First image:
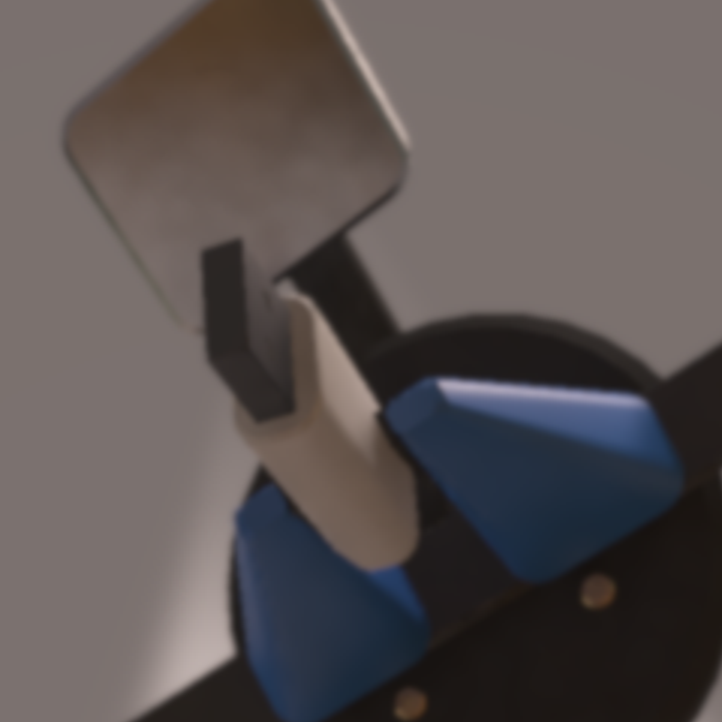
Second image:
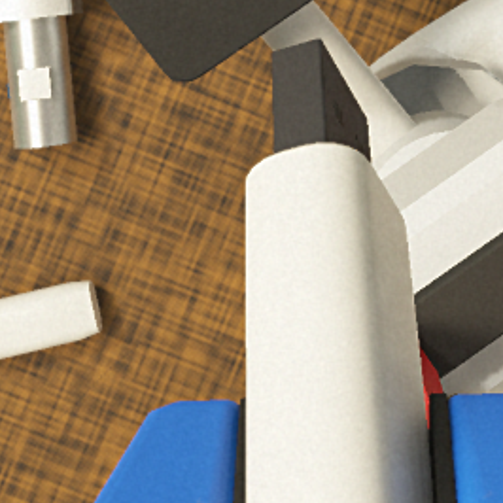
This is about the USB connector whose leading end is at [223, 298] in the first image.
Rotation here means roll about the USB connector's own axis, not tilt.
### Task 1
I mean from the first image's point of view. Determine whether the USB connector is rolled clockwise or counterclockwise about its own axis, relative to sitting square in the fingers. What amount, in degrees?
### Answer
clockwise, 20 degrees

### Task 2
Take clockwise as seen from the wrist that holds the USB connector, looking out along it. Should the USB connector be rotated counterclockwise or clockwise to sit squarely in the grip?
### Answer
clockwise

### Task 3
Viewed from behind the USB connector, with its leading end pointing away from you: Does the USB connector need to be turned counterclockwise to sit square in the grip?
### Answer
no
